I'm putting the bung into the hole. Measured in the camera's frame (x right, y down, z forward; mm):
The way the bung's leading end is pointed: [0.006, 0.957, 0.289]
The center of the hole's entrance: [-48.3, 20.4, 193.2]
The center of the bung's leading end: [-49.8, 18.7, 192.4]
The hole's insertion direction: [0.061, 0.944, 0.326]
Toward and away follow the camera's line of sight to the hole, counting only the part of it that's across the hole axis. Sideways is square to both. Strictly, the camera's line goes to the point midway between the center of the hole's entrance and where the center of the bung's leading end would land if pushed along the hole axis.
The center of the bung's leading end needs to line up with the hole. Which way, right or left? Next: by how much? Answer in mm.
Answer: 1.4 mm right
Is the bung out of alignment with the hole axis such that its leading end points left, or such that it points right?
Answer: Left
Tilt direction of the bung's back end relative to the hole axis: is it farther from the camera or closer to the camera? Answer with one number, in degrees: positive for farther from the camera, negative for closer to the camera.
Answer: 1
